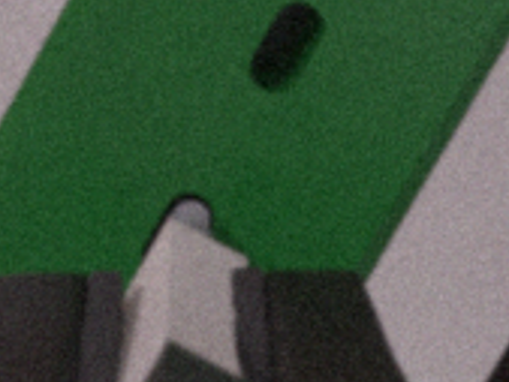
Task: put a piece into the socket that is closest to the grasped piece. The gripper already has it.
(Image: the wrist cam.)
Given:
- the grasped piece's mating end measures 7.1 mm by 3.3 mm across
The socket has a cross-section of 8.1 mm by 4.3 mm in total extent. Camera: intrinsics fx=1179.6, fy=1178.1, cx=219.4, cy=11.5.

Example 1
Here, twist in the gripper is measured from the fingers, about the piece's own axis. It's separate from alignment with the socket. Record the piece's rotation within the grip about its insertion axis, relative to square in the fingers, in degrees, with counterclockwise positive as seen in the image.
-30°

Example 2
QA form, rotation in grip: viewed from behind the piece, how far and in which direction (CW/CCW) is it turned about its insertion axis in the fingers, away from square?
30° CW
